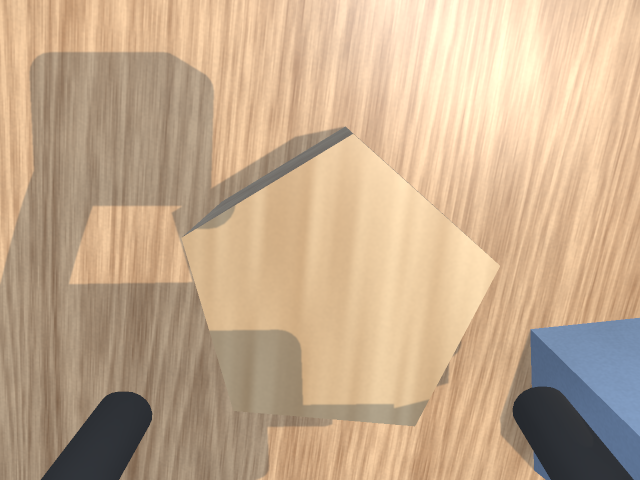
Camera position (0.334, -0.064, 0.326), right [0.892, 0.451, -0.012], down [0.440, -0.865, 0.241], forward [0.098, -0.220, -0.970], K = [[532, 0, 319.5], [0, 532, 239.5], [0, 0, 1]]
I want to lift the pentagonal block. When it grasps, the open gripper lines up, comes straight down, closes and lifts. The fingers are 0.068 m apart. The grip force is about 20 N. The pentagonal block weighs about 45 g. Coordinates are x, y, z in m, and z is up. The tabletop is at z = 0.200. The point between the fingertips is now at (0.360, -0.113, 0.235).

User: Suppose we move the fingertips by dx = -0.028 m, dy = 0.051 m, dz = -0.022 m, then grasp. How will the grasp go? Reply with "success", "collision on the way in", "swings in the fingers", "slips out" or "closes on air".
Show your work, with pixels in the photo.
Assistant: Open fingertips: (158, 98) and (489, 91)
Their height above the table: 0.012 m
Way in: clear.
Between the pads: nothing. They close 0.002 m to the side of it.
Answer: closes on air

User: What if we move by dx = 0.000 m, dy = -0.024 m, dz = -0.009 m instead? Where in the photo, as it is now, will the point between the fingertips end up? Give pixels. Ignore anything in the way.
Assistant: (281, 471)

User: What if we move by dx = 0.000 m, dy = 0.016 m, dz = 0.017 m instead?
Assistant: (378, 388)

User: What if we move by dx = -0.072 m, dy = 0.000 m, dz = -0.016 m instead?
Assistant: (20, 222)

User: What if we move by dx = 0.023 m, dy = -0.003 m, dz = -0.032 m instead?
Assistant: (404, 384)
